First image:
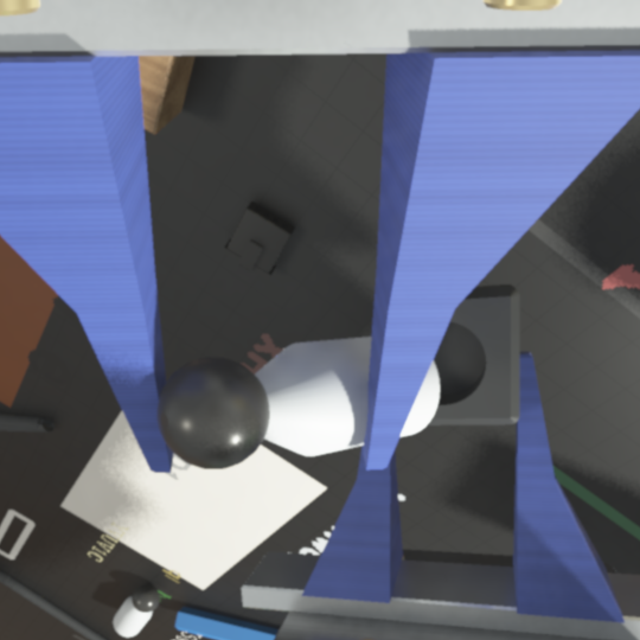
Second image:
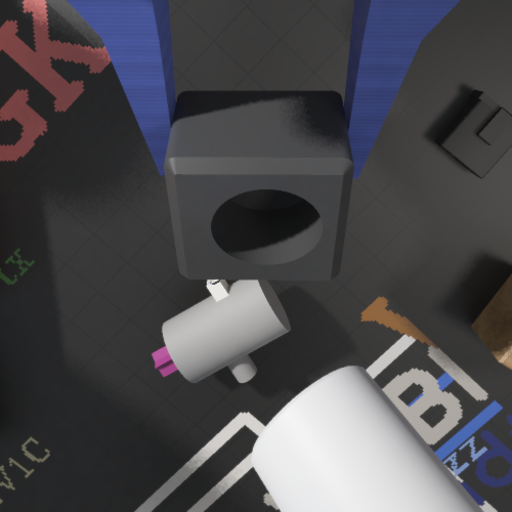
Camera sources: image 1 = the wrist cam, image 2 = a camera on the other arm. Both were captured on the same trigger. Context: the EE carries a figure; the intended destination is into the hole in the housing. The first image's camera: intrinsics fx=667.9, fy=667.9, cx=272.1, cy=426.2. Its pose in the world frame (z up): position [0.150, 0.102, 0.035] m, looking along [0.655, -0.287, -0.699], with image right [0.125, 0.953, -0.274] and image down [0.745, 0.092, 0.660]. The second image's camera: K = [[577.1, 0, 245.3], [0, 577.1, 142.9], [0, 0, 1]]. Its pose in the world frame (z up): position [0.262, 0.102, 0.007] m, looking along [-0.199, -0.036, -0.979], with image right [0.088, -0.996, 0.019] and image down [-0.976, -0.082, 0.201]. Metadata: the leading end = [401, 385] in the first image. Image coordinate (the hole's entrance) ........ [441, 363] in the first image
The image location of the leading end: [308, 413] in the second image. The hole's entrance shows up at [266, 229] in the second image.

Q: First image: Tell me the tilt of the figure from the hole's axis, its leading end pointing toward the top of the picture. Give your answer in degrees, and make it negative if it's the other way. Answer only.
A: 0
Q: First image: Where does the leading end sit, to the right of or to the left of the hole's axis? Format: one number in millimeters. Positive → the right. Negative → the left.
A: -4.7
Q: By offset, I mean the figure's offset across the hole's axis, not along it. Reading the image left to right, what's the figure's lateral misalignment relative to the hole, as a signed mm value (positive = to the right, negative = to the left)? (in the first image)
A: -4.7 mm
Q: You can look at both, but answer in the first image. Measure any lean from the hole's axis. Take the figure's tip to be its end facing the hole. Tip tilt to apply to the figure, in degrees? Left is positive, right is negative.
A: +35°
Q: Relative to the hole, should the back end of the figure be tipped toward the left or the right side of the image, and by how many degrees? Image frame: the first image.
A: Toward the right side, 35 degrees
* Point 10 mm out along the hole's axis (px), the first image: [438, 371]
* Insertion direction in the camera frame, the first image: [0.30, -0.23, 0.93]
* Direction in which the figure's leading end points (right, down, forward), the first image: [0.79, -0.14, 0.59]
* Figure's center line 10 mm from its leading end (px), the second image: [367, 495]
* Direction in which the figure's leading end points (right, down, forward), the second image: [-0.55, -0.57, 0.61]
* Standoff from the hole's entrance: 27.5 mm
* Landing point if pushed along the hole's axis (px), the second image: [297, 232]
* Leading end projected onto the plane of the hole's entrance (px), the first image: [417, 361]
